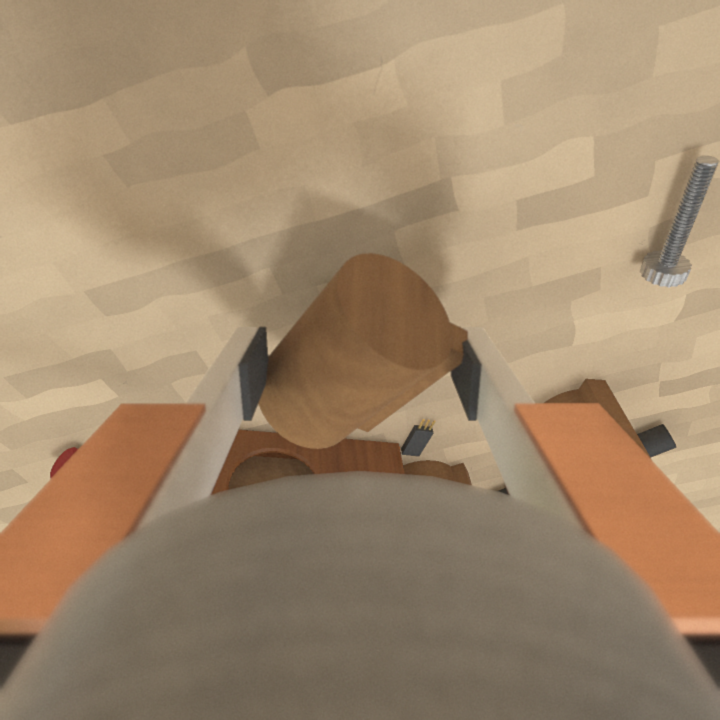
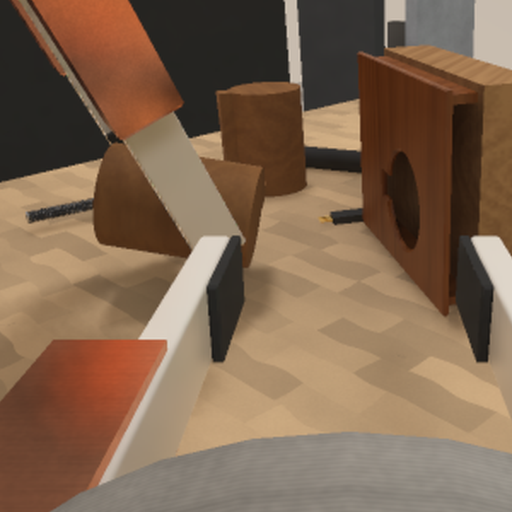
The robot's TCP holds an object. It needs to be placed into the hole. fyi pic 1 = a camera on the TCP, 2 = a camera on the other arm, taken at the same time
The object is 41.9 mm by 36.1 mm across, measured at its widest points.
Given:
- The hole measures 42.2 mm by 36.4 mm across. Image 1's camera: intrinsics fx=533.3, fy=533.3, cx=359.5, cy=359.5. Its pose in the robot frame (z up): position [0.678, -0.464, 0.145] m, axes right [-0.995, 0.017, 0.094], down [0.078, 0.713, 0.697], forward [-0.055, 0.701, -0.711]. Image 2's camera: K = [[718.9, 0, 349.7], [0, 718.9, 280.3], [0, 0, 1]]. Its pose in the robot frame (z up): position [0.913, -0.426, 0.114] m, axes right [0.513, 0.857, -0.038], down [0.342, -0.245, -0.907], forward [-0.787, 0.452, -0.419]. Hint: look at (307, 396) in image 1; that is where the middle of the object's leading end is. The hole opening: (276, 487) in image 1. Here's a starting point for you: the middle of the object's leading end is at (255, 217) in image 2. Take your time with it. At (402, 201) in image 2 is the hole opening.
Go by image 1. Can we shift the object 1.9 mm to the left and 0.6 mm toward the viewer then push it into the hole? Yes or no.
No. Swing the object's rear end 18 degrees to the left and 8 degrees away from the viewer, pivoting on its leading end. Twist it 6 degrees anticlockwise, as seen from its rear end. Then make that move, and push it straight in.
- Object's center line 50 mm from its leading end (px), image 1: (394, 311)
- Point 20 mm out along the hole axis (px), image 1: (284, 457)
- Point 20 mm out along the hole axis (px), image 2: (349, 207)
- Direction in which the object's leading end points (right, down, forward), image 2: [0.99, 0.16, 0.05]
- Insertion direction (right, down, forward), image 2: [0.96, -0.14, 0.22]
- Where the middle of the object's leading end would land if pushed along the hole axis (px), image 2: (400, 200)
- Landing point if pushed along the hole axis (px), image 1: (281, 487)

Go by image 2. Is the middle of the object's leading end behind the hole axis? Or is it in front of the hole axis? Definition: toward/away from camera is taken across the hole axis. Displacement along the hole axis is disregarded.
Behind

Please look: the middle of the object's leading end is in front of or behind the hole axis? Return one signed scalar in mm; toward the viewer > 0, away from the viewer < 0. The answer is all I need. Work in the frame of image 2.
-1.9

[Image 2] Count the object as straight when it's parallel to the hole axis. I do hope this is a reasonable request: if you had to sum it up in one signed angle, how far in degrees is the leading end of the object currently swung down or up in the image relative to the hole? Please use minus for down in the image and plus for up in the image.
-16°

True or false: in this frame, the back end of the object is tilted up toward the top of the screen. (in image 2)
True
